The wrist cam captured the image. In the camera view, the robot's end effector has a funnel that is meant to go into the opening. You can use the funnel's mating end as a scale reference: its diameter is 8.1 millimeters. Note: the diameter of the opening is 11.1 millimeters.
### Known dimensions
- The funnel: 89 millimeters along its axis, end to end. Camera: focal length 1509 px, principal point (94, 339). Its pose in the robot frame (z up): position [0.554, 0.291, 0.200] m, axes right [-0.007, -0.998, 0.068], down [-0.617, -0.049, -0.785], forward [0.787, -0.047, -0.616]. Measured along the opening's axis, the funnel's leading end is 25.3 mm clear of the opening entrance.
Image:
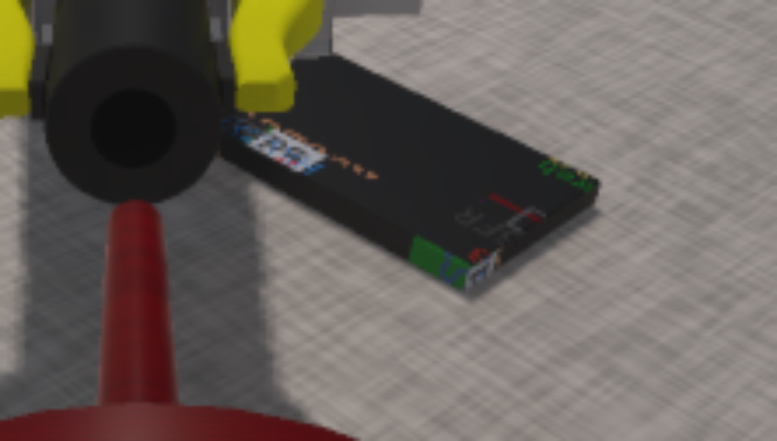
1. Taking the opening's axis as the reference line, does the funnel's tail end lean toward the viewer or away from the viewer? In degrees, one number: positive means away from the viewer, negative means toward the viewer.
0
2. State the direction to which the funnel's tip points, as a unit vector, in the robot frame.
[1.00, -0.03, -0.08]
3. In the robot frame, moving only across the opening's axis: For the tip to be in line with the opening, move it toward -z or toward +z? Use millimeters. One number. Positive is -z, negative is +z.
-0.2
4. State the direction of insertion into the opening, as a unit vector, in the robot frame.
[1.00, -0.02, -0.08]
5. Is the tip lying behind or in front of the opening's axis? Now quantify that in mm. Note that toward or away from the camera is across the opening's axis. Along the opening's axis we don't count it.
0.2 mm behind
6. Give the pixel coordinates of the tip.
(135, 225)
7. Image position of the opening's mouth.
(133, 129)
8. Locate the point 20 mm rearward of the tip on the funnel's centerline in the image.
(136, 320)
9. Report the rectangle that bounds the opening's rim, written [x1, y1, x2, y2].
[90, 89, 176, 167]
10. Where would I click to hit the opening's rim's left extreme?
(90, 130)
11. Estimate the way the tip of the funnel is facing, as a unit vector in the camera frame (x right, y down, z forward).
[0.02, -0.55, 0.83]
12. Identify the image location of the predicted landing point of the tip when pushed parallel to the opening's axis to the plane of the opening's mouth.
(133, 130)
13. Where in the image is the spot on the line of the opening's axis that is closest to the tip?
(135, 224)
